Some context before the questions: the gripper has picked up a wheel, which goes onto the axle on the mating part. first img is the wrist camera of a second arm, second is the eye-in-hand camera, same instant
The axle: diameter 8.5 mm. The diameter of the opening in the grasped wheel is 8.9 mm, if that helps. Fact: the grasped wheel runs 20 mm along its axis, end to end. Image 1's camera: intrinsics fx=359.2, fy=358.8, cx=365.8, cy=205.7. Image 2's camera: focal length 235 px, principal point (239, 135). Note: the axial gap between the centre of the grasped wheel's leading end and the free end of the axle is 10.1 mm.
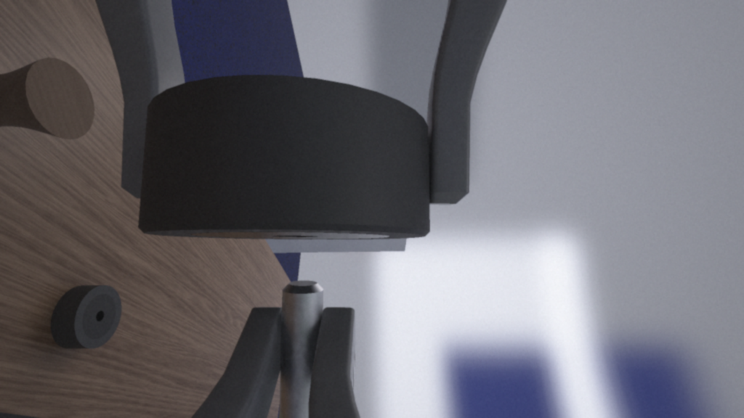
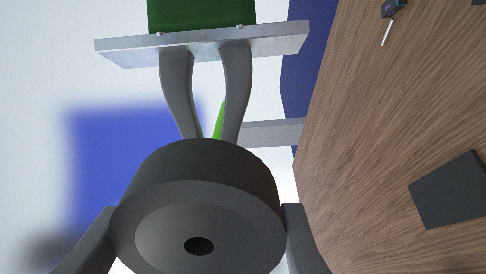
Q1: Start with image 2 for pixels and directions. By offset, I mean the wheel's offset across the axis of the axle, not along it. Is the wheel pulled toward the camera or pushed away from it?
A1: pulled

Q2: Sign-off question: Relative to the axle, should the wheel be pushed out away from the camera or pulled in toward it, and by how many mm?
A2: Out away from the camera, 6.4 mm

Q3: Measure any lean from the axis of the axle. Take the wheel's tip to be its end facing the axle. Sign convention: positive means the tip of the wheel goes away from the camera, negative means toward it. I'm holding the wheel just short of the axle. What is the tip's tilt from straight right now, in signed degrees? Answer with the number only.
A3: -5

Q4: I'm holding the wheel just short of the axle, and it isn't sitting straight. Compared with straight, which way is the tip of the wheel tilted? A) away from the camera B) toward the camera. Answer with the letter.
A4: B

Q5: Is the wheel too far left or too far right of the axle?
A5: left

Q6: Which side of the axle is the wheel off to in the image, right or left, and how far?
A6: Left, 1.4 mm

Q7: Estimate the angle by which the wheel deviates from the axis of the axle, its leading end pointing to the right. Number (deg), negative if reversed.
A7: -3

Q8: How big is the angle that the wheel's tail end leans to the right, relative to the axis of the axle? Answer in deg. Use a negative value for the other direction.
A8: 3
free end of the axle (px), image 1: (303, 283)
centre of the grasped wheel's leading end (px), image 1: (295, 236)
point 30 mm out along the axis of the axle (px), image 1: (306, 140)
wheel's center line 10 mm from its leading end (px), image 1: (296, 184)
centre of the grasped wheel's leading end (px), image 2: (206, 196)
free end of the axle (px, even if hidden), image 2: (211, 192)
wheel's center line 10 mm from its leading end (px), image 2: (203, 219)
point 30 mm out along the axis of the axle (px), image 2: (198, 258)
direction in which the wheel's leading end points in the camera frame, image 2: [-0.01, -0.51, 0.86]
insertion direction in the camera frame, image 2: [0.02, -0.43, 0.90]
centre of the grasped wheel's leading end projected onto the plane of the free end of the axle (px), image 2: (210, 179)
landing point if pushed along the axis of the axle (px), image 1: (293, 289)

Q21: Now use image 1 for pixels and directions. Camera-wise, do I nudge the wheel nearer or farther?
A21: farther

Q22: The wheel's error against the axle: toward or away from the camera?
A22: Toward
